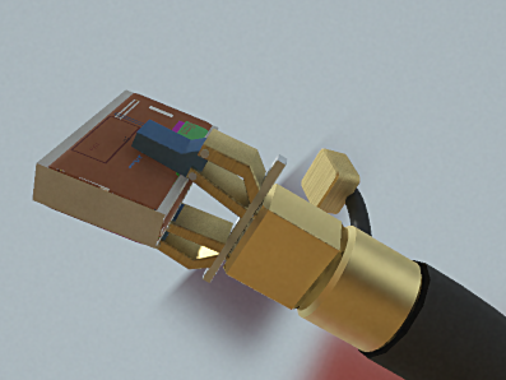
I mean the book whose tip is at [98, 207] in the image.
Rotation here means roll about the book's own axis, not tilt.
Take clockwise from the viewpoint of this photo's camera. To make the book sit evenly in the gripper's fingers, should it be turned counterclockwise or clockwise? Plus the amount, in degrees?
9 degrees clockwise
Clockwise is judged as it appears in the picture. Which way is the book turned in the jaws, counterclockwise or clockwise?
Counterclockwise
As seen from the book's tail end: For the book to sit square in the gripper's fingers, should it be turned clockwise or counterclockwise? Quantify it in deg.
9 degrees counterclockwise
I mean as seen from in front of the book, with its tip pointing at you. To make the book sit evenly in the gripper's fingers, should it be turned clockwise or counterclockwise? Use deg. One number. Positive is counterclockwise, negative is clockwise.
-9
